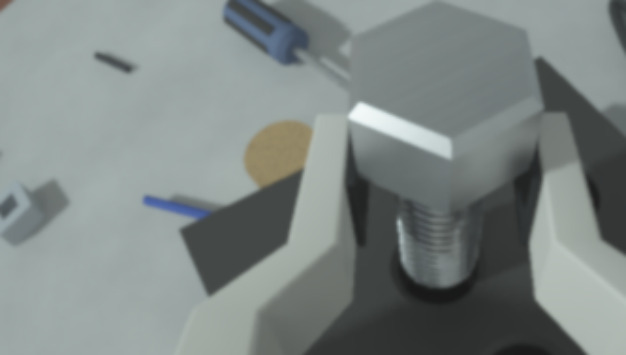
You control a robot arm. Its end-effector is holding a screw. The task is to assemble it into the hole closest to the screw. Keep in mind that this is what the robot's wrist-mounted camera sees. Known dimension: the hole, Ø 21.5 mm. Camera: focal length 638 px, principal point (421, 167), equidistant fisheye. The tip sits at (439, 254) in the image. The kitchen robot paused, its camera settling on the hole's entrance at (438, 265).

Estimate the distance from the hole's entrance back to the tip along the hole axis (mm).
4.4 mm
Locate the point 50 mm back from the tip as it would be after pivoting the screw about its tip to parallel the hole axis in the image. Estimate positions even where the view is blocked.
(440, 127)
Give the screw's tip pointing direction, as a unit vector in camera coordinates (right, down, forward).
[0.01, 0.55, 0.83]
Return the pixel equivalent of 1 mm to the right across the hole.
3.8
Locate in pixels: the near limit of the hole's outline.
(437, 302)
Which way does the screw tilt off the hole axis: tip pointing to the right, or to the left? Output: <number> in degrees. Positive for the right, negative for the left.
0
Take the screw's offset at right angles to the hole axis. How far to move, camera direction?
0.9 mm toward the camera.
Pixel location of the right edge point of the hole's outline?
(479, 266)
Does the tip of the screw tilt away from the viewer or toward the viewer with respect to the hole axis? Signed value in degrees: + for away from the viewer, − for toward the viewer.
+3
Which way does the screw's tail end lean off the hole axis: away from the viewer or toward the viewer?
Toward
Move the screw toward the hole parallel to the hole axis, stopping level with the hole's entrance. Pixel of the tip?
(438, 262)
